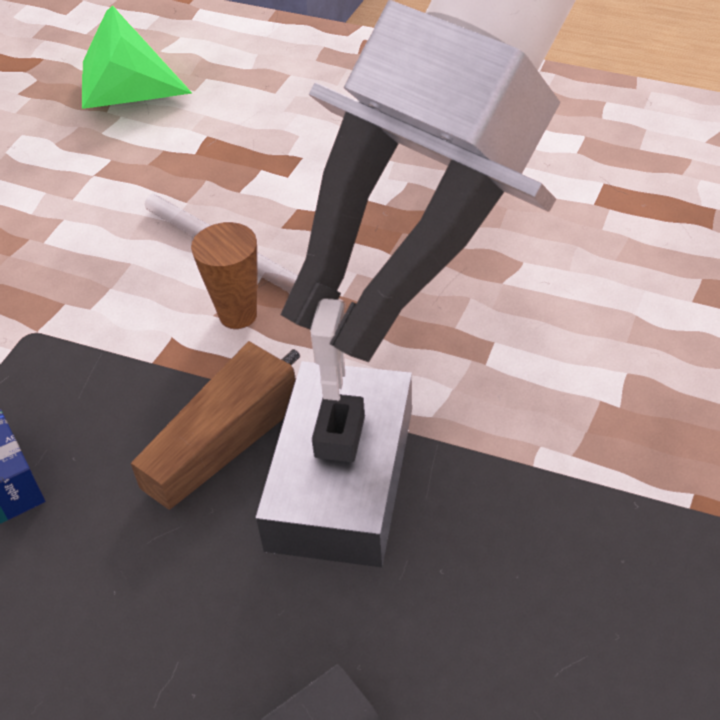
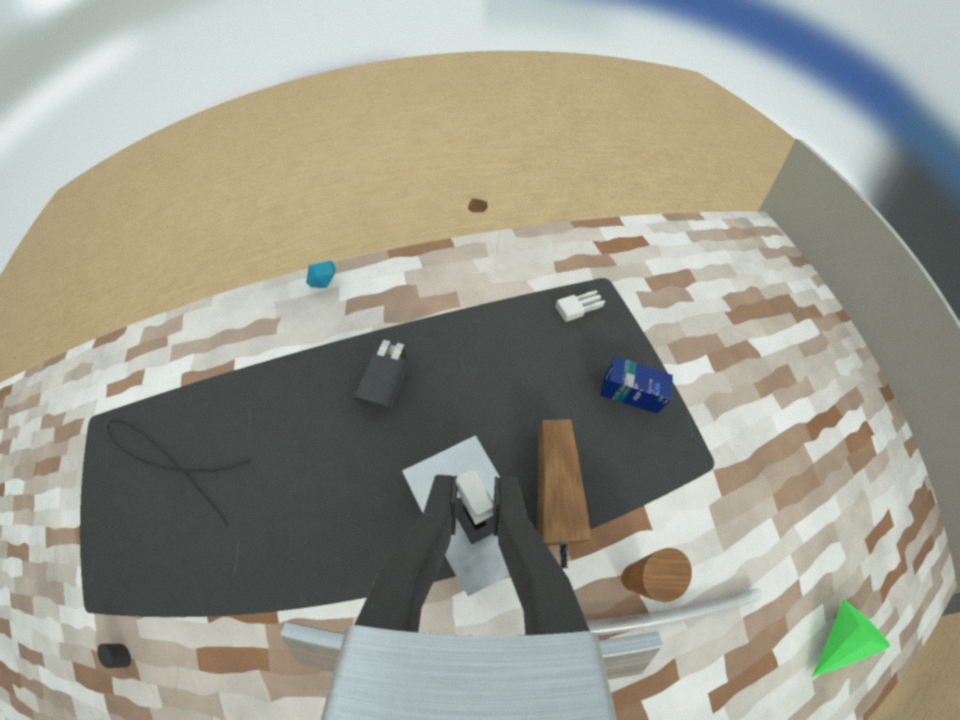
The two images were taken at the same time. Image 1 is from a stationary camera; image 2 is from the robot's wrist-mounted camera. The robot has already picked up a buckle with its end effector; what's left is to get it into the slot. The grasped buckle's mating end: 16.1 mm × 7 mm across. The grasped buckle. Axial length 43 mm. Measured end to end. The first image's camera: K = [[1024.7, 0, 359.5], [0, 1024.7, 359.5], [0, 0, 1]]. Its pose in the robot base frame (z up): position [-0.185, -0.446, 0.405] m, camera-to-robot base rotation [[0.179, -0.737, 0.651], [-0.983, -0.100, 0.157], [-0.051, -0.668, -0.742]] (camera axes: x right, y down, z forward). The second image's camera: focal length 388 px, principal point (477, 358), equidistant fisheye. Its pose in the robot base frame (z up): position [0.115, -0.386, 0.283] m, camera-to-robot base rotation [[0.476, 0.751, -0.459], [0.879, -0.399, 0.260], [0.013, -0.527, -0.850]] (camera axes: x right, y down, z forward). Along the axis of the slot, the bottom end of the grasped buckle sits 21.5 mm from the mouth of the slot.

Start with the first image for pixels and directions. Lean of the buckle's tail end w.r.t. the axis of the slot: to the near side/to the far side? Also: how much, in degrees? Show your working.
If it were straight, the buckle would be seen about 41° from end-on
It's seen about 41° from end-on
Its tail end leans 41 - 41 = 0°
Answer: 0°
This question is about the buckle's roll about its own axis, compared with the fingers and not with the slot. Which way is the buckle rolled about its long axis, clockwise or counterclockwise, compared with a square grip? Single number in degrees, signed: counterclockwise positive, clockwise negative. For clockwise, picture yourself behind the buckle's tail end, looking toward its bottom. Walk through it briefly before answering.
Across its bottom, its midline runs from (326, 385) to (342, 387)
Square in the fingers, that would run from (328, 382) to (340, 390)
So it's rolled about 30° counterclockwise
Answer: 30
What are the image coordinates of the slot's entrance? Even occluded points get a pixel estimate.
(338, 418)
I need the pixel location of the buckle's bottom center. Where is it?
(334, 386)
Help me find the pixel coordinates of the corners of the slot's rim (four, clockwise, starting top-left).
(333, 402), (350, 404), (342, 434), (325, 432)
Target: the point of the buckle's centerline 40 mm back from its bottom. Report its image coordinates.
(327, 320)
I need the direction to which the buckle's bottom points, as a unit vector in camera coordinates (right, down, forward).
[0.05, 0.67, 0.74]
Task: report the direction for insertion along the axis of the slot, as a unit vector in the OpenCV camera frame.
[0.05, 0.67, 0.74]
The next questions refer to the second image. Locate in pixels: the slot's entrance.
(474, 515)
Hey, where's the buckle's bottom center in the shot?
(474, 509)
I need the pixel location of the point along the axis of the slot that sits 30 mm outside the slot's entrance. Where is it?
(474, 506)
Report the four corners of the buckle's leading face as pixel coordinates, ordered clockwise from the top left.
(462, 500), (474, 494), (487, 518), (475, 524)
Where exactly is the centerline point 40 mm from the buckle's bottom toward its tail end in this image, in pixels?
(475, 494)
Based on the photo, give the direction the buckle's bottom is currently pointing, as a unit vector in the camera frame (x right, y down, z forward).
[-0.01, 0.53, 0.85]
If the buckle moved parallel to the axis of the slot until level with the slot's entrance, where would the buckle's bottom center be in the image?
(474, 515)
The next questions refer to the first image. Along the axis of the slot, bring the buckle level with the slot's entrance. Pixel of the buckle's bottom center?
(337, 418)
